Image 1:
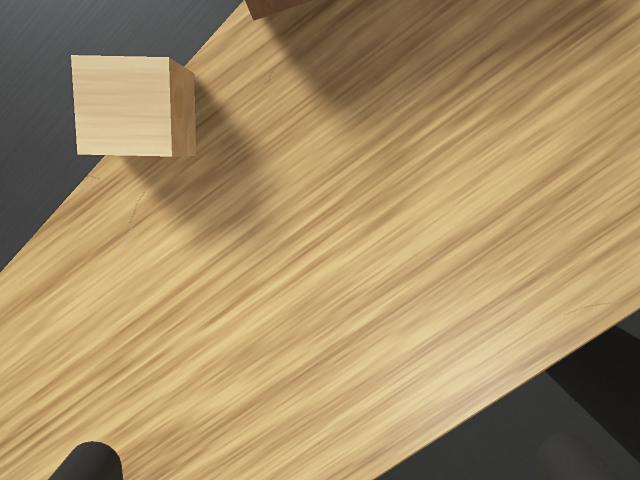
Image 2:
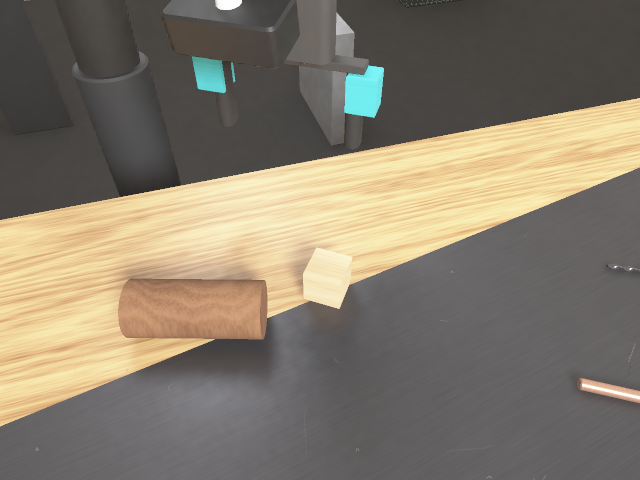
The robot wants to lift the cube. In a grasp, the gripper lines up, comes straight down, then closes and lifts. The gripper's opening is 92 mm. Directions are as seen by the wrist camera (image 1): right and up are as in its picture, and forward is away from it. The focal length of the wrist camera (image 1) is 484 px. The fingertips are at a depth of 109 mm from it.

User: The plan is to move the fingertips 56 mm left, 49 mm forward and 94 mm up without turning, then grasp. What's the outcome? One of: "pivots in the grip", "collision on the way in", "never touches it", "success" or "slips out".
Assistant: success

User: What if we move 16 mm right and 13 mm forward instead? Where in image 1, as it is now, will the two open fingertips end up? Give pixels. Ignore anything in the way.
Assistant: (208, 449) and (571, 443)

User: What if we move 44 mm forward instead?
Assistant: (181, 407) and (471, 402)
